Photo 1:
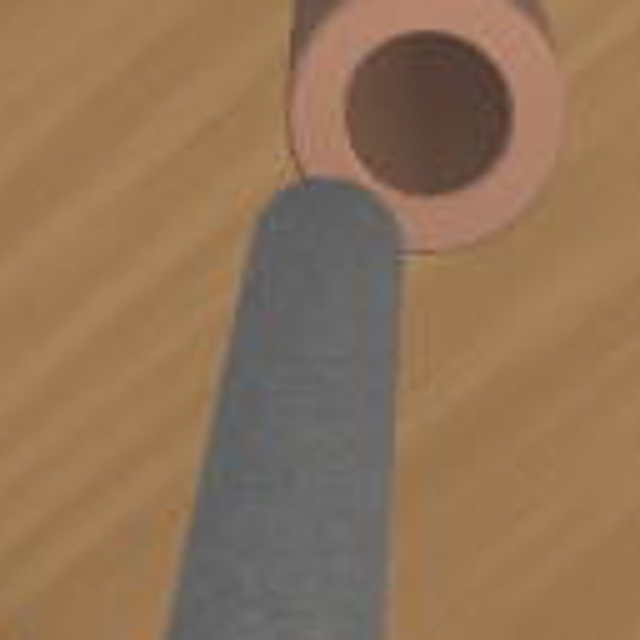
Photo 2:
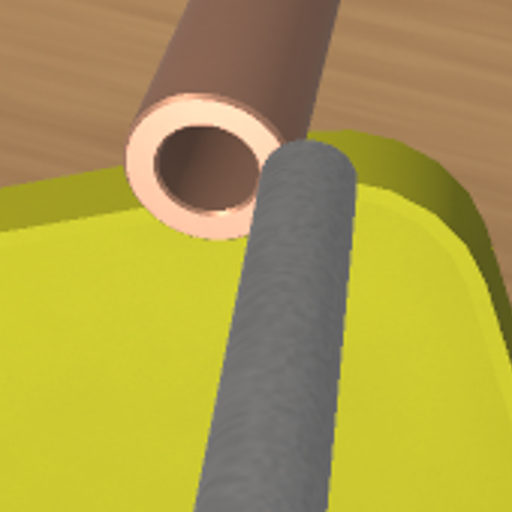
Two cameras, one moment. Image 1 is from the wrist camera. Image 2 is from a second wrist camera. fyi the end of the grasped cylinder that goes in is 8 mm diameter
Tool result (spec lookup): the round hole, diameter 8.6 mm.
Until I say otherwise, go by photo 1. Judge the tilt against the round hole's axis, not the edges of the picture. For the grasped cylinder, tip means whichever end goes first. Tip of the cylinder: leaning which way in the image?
Right

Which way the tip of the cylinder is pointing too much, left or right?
It points too much to the right.

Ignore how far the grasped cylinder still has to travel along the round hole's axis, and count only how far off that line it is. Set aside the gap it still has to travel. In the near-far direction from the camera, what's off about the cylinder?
It's too far from the camera.

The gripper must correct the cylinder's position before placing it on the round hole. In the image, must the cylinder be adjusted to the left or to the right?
To the right

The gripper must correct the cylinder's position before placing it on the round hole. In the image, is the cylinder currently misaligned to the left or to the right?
To the left

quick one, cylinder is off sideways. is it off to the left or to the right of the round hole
to the left
